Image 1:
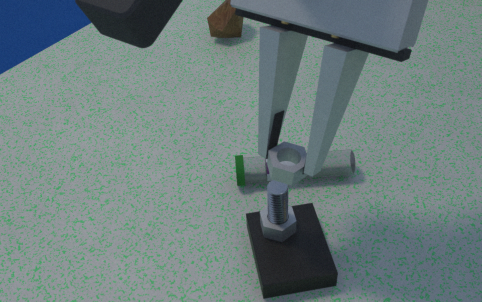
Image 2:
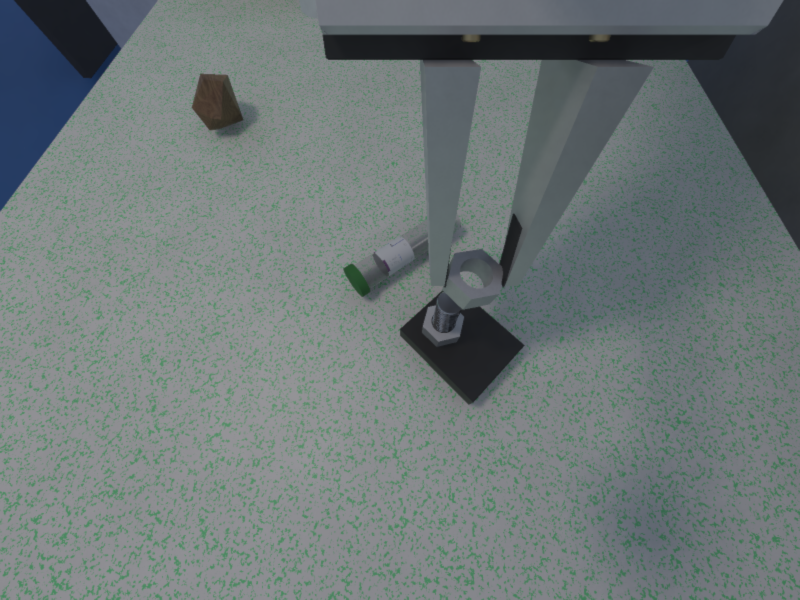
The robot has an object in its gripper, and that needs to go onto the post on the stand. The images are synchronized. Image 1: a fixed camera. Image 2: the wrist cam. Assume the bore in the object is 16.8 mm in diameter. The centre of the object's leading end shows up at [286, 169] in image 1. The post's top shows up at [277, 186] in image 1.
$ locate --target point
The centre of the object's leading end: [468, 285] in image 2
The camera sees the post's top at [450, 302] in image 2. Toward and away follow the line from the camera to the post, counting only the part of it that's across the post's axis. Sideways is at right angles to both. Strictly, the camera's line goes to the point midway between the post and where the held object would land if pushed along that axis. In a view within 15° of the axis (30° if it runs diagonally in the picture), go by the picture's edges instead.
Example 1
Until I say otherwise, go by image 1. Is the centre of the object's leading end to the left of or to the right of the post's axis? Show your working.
Bottom at [286, 169], post at [277, 186]
Gap along the axis ≈ 19.3 mm
Pushed straight on, it lands at [286, 188]
Its miss has a component of 9.0 px right
Scale that way ≈ 1.38 px/mm
Offset = 9.0 / 1.38 = 6.5 mm
Answer: right
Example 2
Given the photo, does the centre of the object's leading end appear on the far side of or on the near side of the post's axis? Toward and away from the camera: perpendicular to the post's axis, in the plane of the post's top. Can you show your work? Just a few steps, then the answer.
Image 1: bottom at [286, 169], post at [277, 186]
Image 2: bottom at [468, 285], post at [450, 302]
Let g be the gap along the axis, d the offset away from image 1's camera, and s the offset to the right in image 1
s ≈ 6.5 mm
In image 1 it looks 11.5 mm out along the axis: 0.69 g + 0.72 d - 0.01 s = 11.5
In image 2 it looks 6.0 mm across the axis (right is positive): -0.78 d + 0.62 s = 6.0
Solving: g = 19.4 mm, d = -2.5 mm
Answer: near side
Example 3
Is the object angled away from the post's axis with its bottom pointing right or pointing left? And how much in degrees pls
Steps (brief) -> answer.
Bottom at [286, 169]
10 mm back along its center line: [288, 160]
If it were straight, that would be at [287, 159]
The difference has a component of 1.3 px right
At about 1.46 px/mm, that's 1.3 / 1.46 = 0.9 mm
Its top leans asin(0.9 / 10) = 5° that way, so its bottom points left
Answer: left, 5°
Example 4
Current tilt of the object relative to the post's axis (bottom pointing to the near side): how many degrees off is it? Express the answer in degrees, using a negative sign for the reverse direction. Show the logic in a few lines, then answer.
Bottom at [286, 169]
10 mm back along its center line: [288, 160]
If it were straight, that would be at [287, 159]
The difference has a component of 0.7 px to the near side
At about 1.0 px/mm, that's 0.7 / 1.0 = 0.7 mm
Its top leans asin(0.7 / 10) = 4° that way, so its bottom points to the far side
Answer: -4
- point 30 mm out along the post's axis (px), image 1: [277, 156]
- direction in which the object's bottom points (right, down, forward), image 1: [-0.04, 0.68, 0.73]
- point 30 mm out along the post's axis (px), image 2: [458, 277]
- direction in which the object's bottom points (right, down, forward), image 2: [-0.11, 0.40, 0.91]
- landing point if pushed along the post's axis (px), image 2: [461, 300]
